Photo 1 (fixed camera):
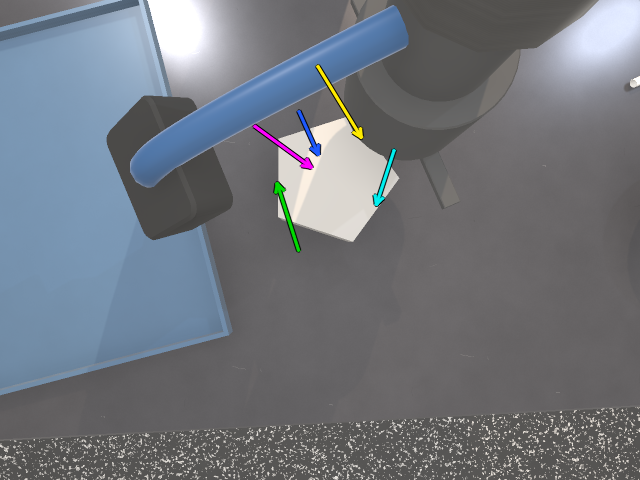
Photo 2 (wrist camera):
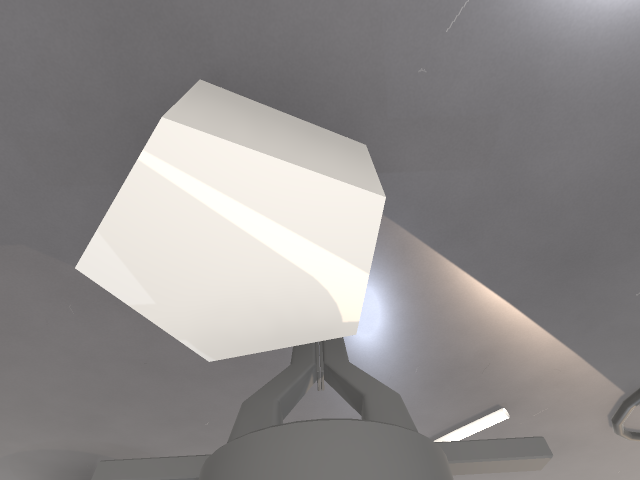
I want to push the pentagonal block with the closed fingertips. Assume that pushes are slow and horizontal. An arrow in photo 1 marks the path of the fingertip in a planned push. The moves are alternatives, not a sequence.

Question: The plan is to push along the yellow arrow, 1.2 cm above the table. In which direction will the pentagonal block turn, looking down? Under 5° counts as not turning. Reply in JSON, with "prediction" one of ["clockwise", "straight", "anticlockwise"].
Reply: {"prediction": "clockwise"}

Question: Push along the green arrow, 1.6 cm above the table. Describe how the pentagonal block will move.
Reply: It slides, and turns clockwise by about 35° (seen from above).
